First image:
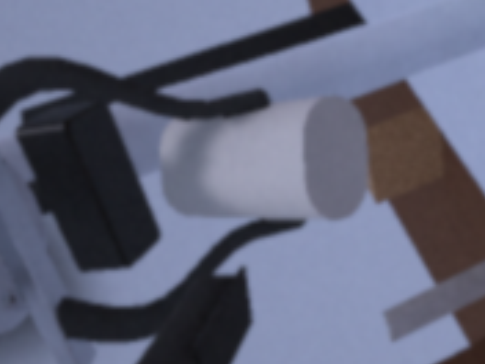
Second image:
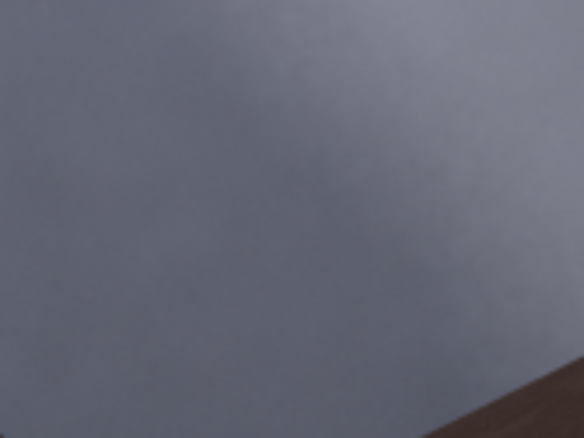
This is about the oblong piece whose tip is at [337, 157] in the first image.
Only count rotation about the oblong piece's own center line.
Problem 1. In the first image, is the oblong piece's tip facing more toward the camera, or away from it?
Toward
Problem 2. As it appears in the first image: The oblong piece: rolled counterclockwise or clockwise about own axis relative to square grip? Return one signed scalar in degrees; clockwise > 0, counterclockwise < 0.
+24
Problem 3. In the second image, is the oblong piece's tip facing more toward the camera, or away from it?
Away
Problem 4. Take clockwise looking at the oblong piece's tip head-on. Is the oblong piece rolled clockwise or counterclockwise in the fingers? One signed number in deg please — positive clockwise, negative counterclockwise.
+24
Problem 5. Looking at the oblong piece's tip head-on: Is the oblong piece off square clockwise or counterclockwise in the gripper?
Clockwise
